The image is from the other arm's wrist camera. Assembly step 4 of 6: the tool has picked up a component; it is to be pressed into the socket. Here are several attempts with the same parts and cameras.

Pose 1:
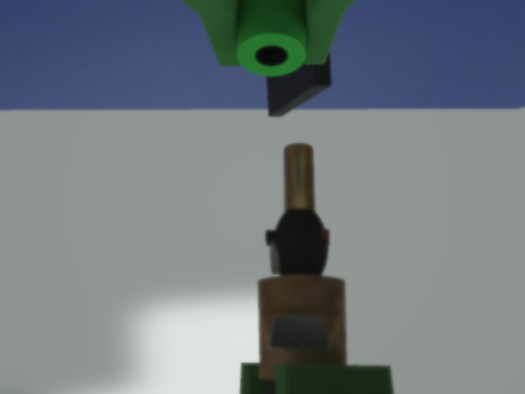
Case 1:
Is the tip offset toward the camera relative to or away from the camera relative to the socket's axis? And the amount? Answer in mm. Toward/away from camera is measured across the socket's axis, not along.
2 mm away
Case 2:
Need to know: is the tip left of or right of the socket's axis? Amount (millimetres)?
5 mm right
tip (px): (298, 149)
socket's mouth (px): (271, 56)
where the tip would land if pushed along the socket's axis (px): (296, 61)

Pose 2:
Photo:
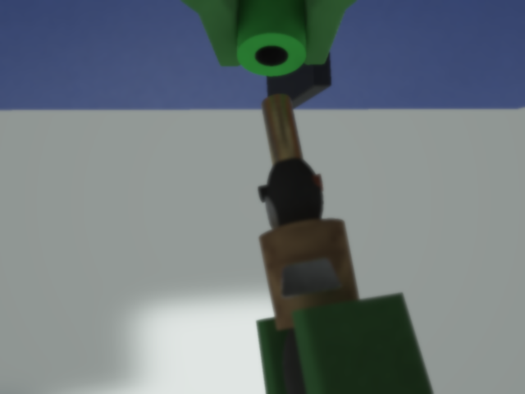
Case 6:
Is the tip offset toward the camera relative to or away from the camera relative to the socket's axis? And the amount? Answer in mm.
2 mm toward
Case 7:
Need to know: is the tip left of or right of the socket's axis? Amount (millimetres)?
1 mm right
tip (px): (275, 101)
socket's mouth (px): (271, 56)
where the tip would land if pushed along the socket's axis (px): (275, 49)

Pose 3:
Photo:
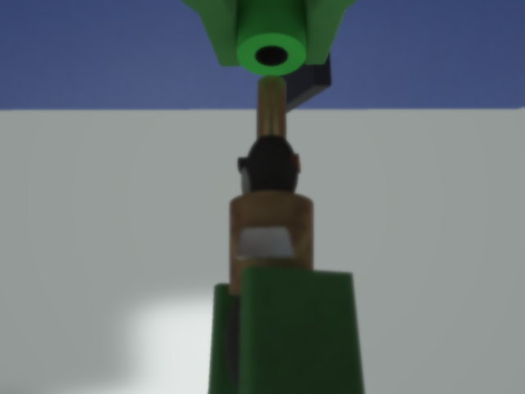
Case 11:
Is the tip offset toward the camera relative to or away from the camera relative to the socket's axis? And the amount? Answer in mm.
0 mm
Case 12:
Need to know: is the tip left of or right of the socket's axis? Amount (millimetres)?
0 mm
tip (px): (271, 83)
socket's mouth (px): (271, 56)
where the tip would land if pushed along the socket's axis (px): (271, 56)

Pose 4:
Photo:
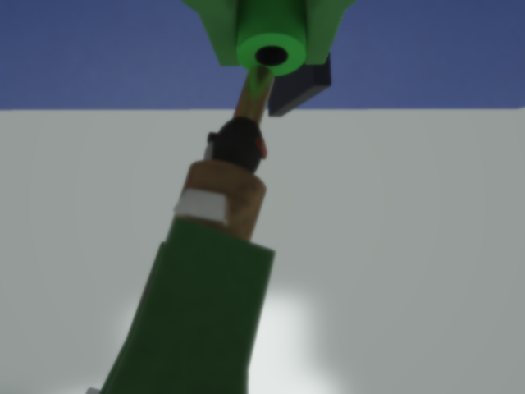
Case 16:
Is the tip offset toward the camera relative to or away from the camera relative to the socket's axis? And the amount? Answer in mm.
4 mm away
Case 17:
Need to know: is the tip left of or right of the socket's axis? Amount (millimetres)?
2 mm left
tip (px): (261, 74)
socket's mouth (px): (271, 56)
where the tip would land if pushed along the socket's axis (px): (261, 68)

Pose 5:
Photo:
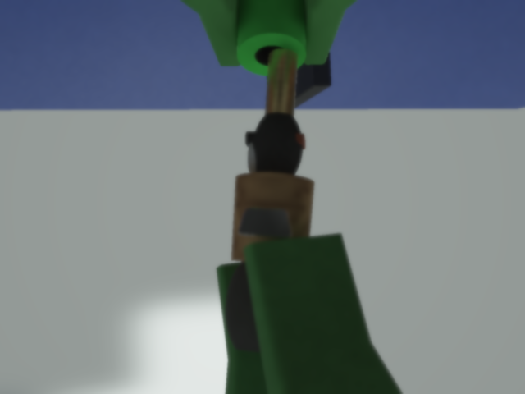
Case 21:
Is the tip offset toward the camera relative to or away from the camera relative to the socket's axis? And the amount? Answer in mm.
1 mm toward
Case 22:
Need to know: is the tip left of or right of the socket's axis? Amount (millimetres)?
3 mm right
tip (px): (283, 55)
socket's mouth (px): (271, 56)
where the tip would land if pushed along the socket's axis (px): (283, 52)

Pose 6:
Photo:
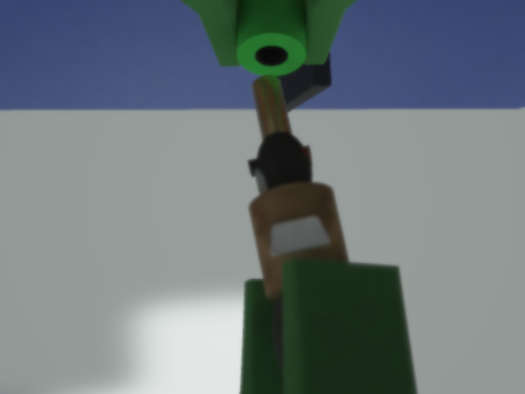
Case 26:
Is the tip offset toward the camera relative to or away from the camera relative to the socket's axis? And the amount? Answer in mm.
1 mm toward
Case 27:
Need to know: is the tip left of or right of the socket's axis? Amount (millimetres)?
1 mm left
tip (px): (265, 83)
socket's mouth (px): (271, 56)
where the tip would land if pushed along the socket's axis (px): (265, 54)

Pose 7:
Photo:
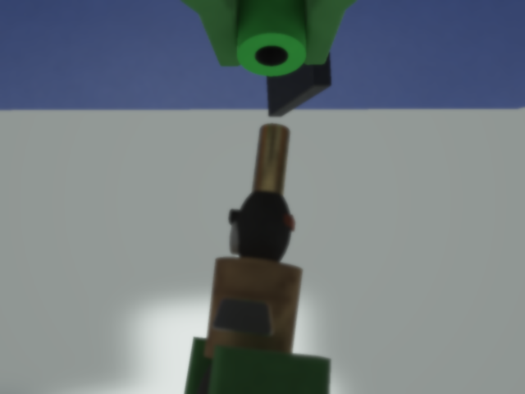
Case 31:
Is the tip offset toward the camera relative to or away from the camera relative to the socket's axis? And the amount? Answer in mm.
2 mm toward
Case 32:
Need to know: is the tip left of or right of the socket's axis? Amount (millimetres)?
1 mm right
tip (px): (275, 129)
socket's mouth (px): (271, 56)
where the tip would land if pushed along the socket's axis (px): (274, 51)

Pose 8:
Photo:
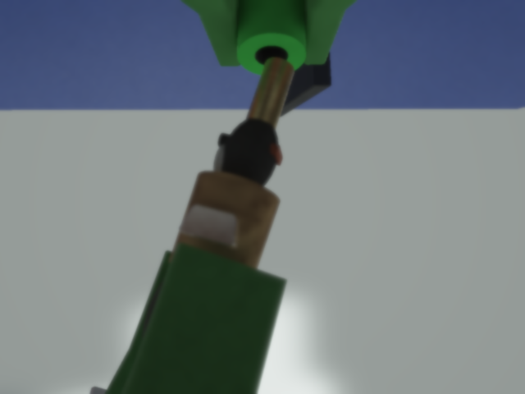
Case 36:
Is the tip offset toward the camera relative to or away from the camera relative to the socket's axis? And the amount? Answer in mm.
4 mm toward
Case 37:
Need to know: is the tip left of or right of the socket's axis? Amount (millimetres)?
2 mm right
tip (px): (280, 66)
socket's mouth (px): (271, 56)
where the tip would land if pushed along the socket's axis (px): (280, 42)
